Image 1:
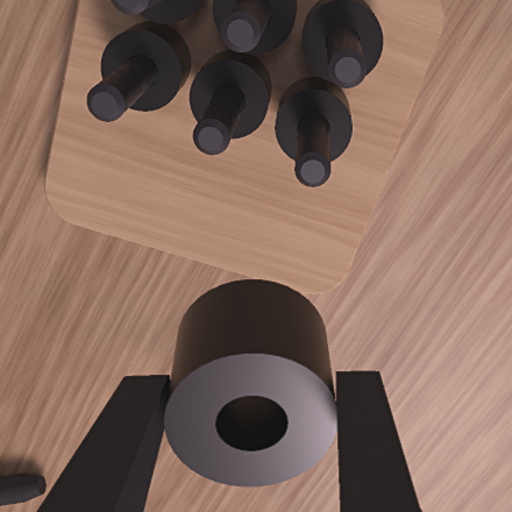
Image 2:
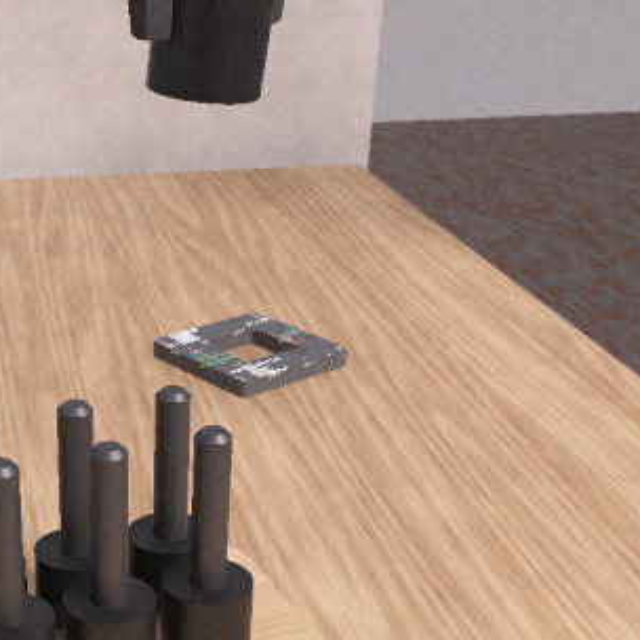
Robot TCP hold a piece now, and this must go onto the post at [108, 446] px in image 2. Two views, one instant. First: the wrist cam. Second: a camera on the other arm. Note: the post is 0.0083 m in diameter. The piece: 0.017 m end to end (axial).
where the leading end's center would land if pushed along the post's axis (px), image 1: [277, 181]
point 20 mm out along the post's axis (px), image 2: [108, 356]
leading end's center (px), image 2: [202, 92]
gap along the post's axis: 71 mm
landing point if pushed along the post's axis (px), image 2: [191, 443]
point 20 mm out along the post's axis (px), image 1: [197, 166]
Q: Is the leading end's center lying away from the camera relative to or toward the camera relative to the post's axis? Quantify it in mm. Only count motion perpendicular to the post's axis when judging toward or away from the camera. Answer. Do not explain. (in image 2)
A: 2 mm away
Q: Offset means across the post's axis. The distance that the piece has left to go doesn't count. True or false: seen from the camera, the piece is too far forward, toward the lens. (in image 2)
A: False
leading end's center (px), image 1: [252, 342]
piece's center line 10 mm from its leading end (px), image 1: [252, 386]
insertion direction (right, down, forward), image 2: [0.02, 0.88, 0.48]
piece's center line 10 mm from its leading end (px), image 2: [210, 34]
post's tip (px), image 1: [210, 138]
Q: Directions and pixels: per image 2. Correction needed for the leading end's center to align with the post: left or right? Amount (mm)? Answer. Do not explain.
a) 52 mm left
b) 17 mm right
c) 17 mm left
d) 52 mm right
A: c
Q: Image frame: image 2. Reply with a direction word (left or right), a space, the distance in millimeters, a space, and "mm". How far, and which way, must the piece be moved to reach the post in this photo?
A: left 17 mm
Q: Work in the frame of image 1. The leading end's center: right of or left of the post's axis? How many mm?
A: 17 mm right
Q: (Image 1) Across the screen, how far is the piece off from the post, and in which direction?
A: 17 mm to the right
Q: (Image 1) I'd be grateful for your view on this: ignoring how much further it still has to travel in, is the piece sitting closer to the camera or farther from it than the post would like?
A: farther
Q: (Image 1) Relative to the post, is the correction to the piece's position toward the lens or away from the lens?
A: Toward the lens
